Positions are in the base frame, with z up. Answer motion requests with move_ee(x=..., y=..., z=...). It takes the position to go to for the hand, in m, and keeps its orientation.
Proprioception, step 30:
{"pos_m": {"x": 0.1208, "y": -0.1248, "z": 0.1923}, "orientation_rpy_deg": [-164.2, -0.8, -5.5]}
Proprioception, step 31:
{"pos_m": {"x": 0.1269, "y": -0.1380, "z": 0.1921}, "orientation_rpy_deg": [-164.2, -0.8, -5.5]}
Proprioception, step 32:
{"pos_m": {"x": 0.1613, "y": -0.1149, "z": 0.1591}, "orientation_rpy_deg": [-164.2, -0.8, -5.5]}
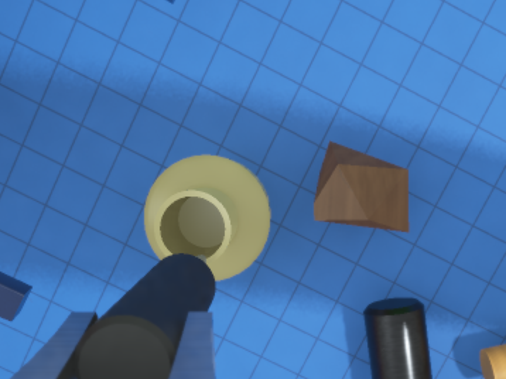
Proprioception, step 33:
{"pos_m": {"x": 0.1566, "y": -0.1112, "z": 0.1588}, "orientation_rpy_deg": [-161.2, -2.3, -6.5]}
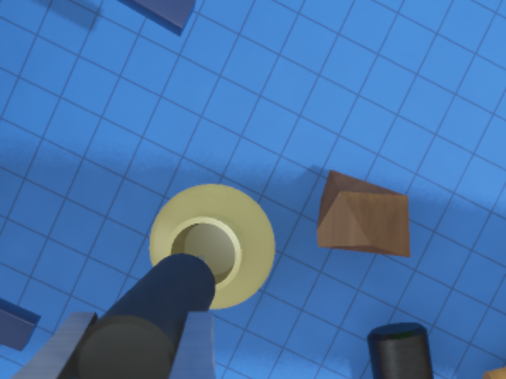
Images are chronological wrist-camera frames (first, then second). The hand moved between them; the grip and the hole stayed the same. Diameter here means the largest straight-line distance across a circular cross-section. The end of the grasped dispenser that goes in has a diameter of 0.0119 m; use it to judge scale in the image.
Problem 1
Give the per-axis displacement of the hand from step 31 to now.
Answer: {"x": 0.0297, "y": 0.0268, "z": -0.0333}
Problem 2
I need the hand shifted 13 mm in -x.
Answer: move_ee(x=0.1436, y=-0.1112, z=0.1588)
